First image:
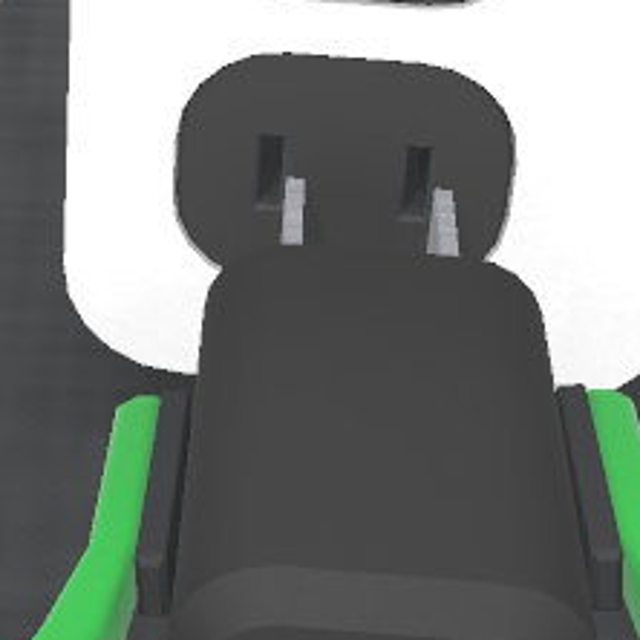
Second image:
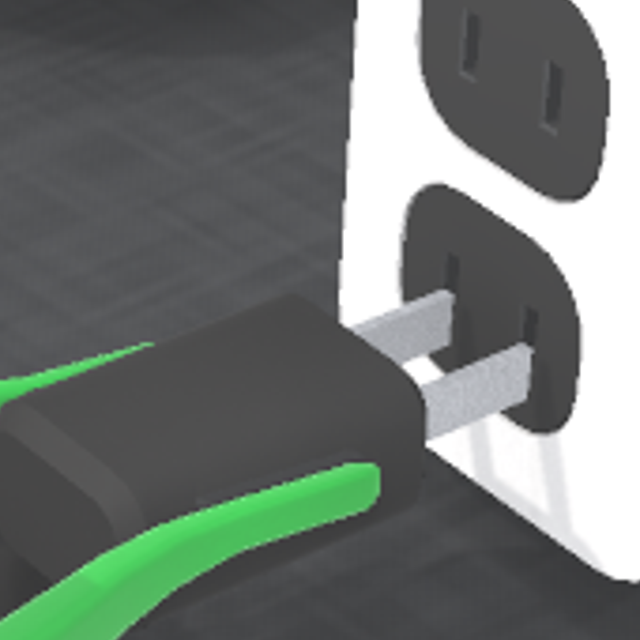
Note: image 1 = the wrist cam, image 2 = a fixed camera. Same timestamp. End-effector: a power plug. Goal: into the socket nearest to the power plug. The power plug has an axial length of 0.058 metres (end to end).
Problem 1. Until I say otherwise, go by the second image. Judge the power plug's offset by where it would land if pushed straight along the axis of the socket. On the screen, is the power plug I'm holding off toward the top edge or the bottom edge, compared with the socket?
bottom
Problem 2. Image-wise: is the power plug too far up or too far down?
Too far down
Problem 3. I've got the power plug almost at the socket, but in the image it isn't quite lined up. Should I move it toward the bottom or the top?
top
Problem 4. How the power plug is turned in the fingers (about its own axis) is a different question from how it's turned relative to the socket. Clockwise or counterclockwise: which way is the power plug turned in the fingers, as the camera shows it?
clockwise
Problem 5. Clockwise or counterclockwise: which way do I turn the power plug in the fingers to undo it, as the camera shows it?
counterclockwise
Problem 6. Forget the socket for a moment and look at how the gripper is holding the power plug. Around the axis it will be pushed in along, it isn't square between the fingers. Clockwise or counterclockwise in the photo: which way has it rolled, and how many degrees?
clockwise, 7 degrees
